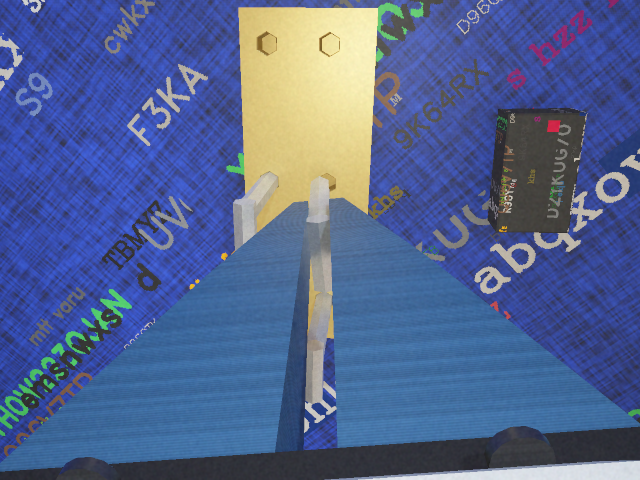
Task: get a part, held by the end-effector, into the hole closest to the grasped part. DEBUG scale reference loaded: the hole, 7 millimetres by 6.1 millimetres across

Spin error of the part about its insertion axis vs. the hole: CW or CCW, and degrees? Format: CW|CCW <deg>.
CCW 7

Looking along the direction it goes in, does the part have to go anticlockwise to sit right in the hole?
No

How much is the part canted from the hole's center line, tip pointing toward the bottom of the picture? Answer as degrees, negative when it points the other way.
0

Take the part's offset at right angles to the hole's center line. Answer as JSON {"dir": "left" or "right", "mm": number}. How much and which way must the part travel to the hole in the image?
{"dir": "right", "mm": 2}

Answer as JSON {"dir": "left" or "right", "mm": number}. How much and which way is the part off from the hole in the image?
{"dir": "left", "mm": 2}

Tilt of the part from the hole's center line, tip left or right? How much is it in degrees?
Left, 5 deg

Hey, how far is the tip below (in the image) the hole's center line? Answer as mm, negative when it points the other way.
-1

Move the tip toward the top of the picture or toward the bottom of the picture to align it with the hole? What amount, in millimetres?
Down, 1 mm

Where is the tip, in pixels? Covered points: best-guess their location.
(320, 185)

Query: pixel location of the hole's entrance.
(326, 183)

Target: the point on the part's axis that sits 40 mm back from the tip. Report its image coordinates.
(319, 225)

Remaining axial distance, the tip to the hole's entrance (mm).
Can't tell exactly when looking along the axis: roughly 0 to 10 mm. A look from the side would help.

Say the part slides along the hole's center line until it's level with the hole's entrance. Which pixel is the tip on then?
(321, 181)

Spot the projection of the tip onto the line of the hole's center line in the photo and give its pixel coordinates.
(325, 187)

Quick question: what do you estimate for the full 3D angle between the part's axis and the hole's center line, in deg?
5 deg
